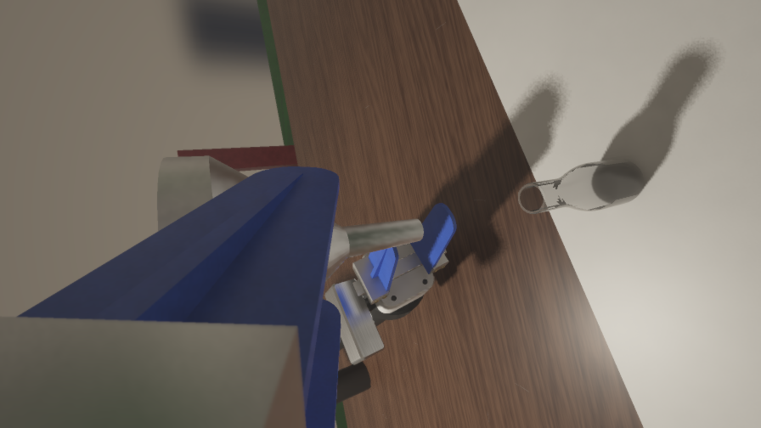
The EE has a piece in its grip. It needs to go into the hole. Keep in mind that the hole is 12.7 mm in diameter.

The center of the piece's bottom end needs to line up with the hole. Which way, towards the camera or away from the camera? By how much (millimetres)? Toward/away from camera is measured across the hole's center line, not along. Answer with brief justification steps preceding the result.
Tip at [417, 229], hole at [531, 198]
Gap along the axis ≈ 68.2 mm
Pushed straight in, it lands at [528, 205]
Its miss has a component of 3.9 px away from the camera
Scale that way ≈ 1.81 px/mm
Offset = 3.9 / 1.81 = 2.2 mm
Answer: 2.2 mm towards
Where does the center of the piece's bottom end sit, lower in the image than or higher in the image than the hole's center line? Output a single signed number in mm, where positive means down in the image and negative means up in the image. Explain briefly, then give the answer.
Tip at [417, 229], hole at [531, 198]
Gap along the axis ≈ 68.2 mm
Pushed straight in, it lands at [528, 205]
Its miss has a component of 6.7 px down in the image
Scale that way ≈ 2.03 px/mm
Offset = 6.7 / 2.03 = 3.3 mm
Answer: 3.3
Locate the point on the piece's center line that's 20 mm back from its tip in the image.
[371, 237]
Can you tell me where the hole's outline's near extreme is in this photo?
[542, 196]
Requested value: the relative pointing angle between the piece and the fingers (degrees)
63
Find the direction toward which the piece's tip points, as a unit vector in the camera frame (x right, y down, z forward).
[0.89, -0.12, 0.45]
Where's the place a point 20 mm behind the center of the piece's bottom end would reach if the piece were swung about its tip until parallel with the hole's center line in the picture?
[372, 239]
